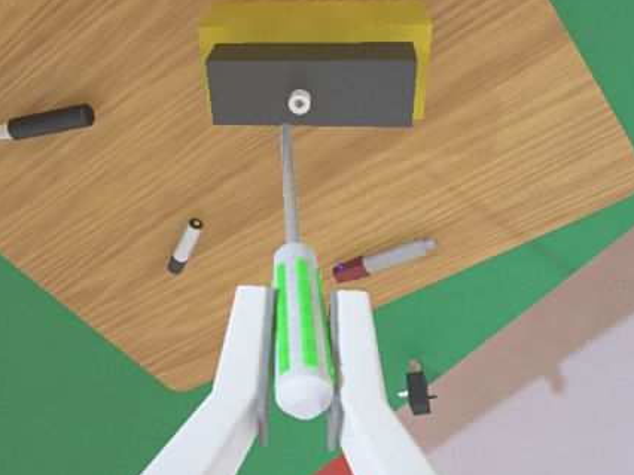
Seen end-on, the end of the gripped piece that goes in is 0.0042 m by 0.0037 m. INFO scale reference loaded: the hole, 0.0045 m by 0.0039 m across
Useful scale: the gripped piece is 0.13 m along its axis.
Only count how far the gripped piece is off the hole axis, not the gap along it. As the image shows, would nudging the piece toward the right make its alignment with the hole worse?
No

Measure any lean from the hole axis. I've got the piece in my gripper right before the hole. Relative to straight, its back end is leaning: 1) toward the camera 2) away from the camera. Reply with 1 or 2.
1

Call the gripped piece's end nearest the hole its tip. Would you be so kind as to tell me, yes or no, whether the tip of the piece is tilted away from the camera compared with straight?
Yes

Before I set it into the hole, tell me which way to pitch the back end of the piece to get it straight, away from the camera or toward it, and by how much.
Away from the camera by 7°

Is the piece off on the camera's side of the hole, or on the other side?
the other side

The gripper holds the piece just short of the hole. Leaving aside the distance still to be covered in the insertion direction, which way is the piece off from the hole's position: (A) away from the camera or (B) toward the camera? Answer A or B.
A

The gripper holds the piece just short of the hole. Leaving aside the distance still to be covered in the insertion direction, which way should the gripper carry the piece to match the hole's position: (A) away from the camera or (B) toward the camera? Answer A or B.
B

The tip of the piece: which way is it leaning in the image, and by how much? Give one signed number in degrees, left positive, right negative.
6°

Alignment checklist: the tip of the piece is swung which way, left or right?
left

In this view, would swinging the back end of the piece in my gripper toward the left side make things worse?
No
